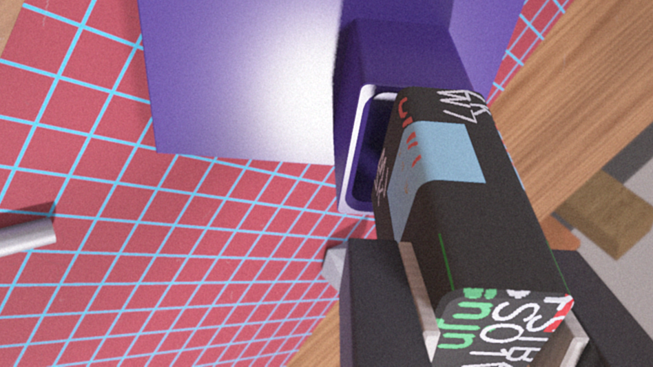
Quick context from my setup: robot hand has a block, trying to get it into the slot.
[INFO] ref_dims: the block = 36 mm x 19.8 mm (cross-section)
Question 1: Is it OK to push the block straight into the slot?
Not yet. Move the block 5.8 mm left and 7.9 mm farther from the camera. Then push it straight in.
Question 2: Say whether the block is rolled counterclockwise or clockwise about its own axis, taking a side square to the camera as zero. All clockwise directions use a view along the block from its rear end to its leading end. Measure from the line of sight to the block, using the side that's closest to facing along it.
Clockwise
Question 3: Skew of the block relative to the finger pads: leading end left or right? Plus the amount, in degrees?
0°
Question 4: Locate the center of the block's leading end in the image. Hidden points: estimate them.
[423, 150]
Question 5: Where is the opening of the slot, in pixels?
[400, 159]
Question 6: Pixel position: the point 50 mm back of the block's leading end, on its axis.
[472, 343]
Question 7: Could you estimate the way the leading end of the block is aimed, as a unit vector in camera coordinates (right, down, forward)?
[-0.01, -0.67, 0.74]
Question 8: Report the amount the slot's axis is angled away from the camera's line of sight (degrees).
42°
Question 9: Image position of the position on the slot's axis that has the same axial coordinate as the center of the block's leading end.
[404, 179]
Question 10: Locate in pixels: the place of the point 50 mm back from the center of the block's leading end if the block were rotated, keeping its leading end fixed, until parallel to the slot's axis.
[473, 344]
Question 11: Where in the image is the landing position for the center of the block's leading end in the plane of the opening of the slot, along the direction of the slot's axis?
[418, 130]
